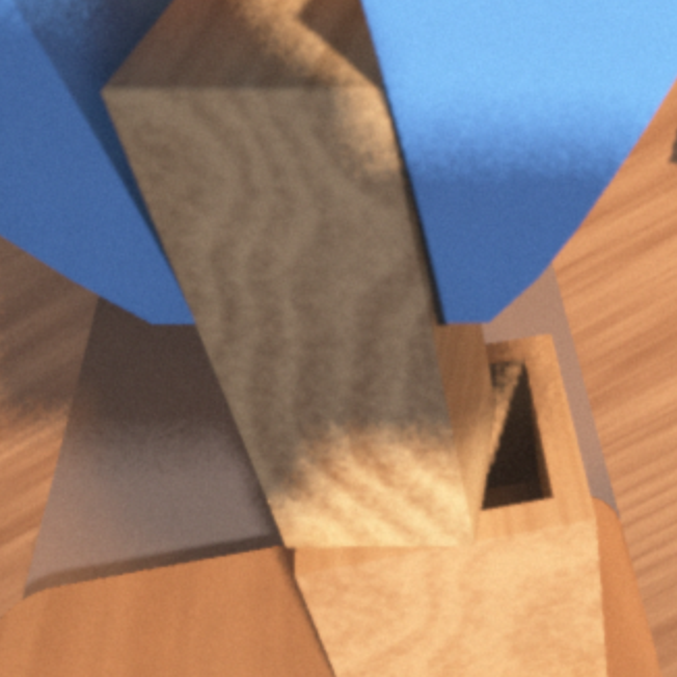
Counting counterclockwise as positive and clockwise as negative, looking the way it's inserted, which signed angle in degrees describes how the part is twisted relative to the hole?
-13°
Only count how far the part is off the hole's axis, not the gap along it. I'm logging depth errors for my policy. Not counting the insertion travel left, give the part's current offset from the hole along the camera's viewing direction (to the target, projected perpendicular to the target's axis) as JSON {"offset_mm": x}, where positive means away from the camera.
{"offset_mm": -4.8}
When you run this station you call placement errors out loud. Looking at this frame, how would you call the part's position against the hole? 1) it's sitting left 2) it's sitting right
1
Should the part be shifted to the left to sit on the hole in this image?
No
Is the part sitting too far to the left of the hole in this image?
Yes
